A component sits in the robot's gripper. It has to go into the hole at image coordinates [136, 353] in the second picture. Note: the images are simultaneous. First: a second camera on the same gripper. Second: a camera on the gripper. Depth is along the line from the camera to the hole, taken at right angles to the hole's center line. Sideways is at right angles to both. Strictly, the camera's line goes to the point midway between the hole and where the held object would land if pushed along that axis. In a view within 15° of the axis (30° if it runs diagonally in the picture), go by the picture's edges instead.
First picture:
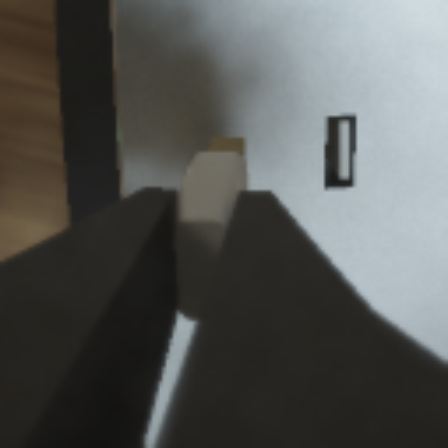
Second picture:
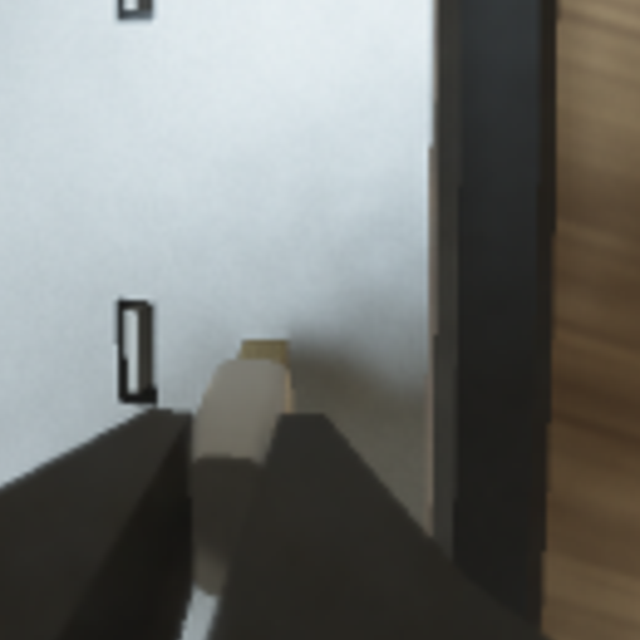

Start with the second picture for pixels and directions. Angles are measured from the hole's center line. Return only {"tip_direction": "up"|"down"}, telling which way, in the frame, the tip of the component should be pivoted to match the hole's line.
{"tip_direction": "down"}
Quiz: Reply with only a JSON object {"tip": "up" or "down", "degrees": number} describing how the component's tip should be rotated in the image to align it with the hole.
{"tip": "down", "degrees": 4}
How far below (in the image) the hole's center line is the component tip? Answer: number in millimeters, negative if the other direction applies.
+1
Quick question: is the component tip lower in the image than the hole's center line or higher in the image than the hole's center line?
Lower
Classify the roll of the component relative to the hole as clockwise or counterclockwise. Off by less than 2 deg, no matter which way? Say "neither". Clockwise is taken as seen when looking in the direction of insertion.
neither
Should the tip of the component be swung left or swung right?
It should be swung right.
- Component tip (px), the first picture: (230, 176)
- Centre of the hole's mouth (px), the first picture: (340, 152)
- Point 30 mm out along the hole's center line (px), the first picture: (403, 240)
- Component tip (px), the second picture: (267, 394)
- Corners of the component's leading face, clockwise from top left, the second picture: (243, 338), (288, 339), (290, 448), (246, 447)
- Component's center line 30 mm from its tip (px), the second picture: (230, 523)
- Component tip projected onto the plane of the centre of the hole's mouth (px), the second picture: (289, 376)
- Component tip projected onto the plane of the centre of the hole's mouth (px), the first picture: (223, 156)
